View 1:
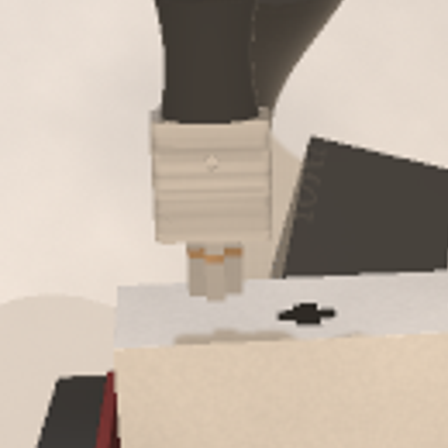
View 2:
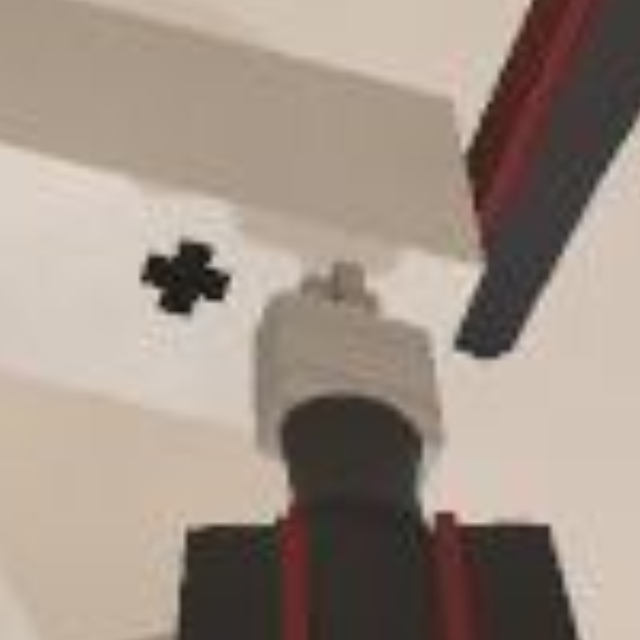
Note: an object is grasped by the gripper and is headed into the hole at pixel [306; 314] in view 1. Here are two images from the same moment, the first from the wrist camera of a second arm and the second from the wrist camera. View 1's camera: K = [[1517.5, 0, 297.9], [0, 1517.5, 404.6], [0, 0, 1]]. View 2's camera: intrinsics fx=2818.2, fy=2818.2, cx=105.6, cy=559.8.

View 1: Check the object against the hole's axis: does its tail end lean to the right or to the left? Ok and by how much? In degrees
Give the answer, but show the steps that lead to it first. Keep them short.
Tip at (216, 292)
30 mm back along its center line: (206, 21)
If it were straight, that would be at (203, 22)
The difference has a component of 3.0 px to the right
At about 9.62 px/mm, that's 3.0 / 9.62 = 0.3 mm
Its tail end leans asin(0.3 / 30) = 1° that way, so its tip points to the left
=> right, 1 degree
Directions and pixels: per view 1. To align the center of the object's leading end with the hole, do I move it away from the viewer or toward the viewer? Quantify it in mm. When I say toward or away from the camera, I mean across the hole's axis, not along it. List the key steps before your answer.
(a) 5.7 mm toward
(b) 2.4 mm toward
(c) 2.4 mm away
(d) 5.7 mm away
View 1: tip at (216, 292), hole at (306, 314)
View 2: tip at (336, 293), hole at (185, 278)
Let g be the gap along the axis, d the offset away from view 1's camera, and s the offset to the right in view 1
s ≈ -10.3 mm
In view 1 it looks 2.7 mm out along the axis: 0.93 g + 0.37 d + 0.01 s = 2.7
In view 2 it looks 1.5 mm out along the axis: 0.53 g + 0.79 d - 0.31 s = 1.5
Solving: g = 5.3 mm, d = -5.7 mm
=> d
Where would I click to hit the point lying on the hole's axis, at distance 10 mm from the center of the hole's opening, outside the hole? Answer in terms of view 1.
(305, 233)
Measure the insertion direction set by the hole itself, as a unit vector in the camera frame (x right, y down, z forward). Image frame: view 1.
[0.02, 0.91, 0.42]
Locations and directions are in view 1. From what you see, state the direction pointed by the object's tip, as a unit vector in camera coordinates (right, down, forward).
[0.01, 0.91, 0.42]
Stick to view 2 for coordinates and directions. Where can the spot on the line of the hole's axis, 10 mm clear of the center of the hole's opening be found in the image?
(187, 347)
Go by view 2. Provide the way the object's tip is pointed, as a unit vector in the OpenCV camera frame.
[0.02, -0.61, 0.80]
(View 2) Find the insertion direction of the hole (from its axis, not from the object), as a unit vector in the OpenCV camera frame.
[0.01, -0.61, 0.79]
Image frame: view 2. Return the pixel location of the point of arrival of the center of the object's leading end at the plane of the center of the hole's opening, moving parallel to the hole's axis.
(332, 257)
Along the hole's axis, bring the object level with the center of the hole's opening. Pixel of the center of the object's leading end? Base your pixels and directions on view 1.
(218, 335)
